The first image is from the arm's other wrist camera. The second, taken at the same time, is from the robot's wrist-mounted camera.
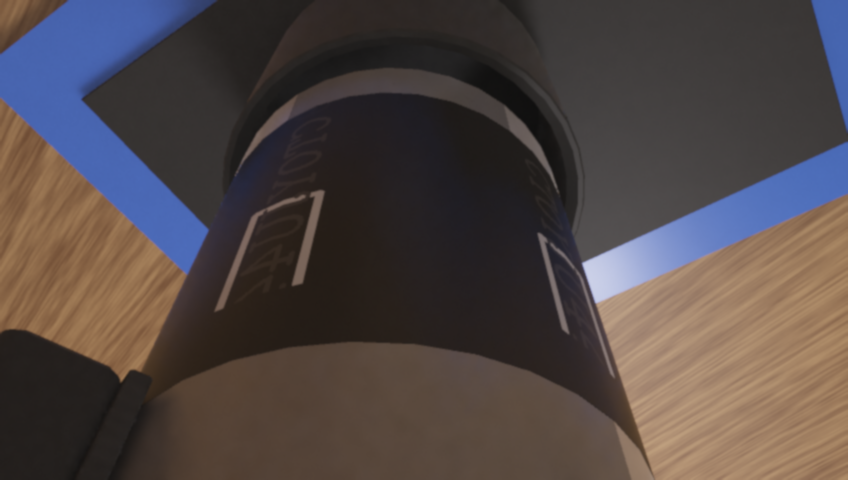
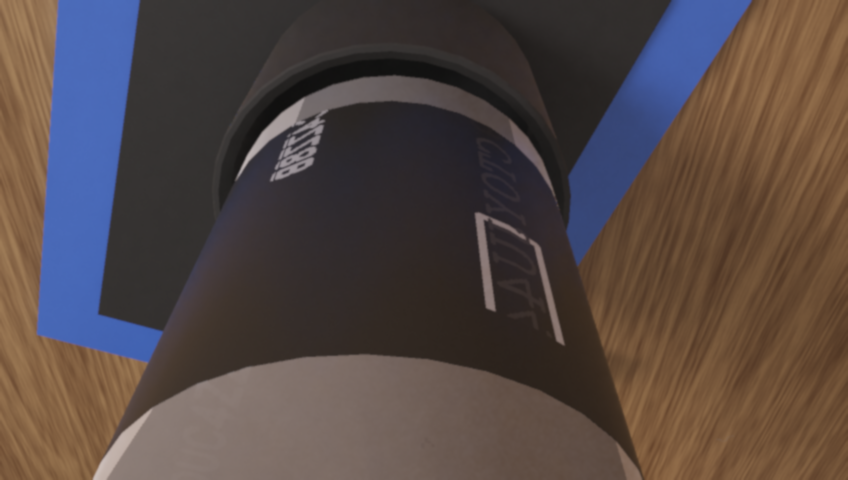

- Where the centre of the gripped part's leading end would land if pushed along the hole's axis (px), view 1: (397, 210)
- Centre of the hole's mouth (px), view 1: (404, 209)
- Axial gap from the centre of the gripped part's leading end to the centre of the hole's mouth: 3 mm
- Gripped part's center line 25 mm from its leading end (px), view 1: (392, 296)
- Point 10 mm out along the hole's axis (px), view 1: (402, 236)
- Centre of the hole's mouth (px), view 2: (392, 219)
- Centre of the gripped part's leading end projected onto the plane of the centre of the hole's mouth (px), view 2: (396, 215)
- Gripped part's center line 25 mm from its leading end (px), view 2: (390, 302)
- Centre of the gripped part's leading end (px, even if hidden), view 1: (397, 216)
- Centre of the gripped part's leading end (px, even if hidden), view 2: (396, 222)
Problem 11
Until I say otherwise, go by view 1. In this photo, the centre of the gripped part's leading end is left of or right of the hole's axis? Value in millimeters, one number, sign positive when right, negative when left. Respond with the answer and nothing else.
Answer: -1
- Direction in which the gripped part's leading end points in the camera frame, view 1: [0.00, -0.57, 0.82]
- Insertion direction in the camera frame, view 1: [0.00, -0.57, 0.82]
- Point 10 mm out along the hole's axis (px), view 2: (390, 247)
